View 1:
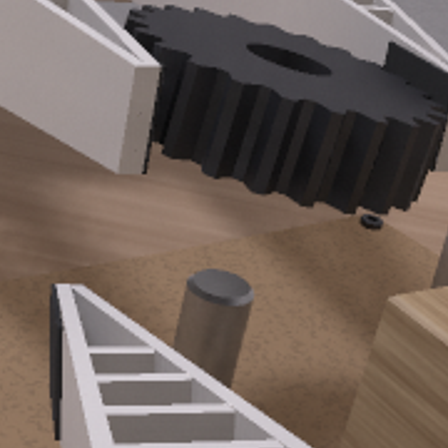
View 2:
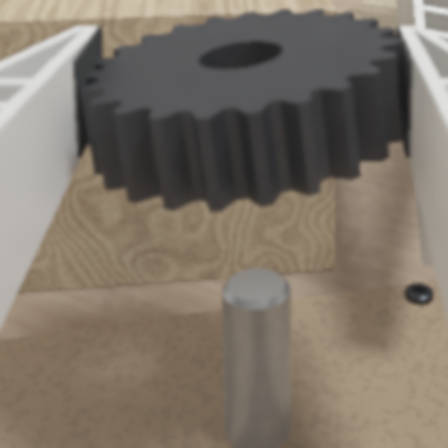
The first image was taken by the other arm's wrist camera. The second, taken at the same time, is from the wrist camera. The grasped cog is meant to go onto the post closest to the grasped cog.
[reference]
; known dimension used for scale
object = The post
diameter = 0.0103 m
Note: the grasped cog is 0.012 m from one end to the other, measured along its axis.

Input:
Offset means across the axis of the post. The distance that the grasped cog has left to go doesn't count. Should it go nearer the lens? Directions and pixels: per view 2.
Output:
Yes

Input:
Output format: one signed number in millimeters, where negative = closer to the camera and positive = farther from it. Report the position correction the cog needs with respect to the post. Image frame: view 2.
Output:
-1.5

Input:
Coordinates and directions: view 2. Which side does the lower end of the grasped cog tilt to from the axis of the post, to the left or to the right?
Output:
right

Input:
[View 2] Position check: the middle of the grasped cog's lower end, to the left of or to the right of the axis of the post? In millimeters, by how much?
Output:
0.5 mm left
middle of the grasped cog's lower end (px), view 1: x=263, y=141
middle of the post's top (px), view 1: x=221, y=283
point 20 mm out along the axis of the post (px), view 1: x=250, y=158
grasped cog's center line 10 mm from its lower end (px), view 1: x=284, y=74
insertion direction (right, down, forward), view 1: [-0.12, 0.91, 0.40]
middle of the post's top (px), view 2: x=256, y=284
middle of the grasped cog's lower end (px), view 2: x=251, y=133
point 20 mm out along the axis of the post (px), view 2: x=255, y=158
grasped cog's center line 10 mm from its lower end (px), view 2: x=242, y=69
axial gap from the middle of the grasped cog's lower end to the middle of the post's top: 23.2 mm
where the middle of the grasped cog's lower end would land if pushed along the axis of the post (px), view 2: x=252, y=278
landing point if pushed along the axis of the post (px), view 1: x=229, y=288

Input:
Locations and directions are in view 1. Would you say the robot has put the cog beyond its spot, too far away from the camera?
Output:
No

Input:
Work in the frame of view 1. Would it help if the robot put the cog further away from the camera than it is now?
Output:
Yes
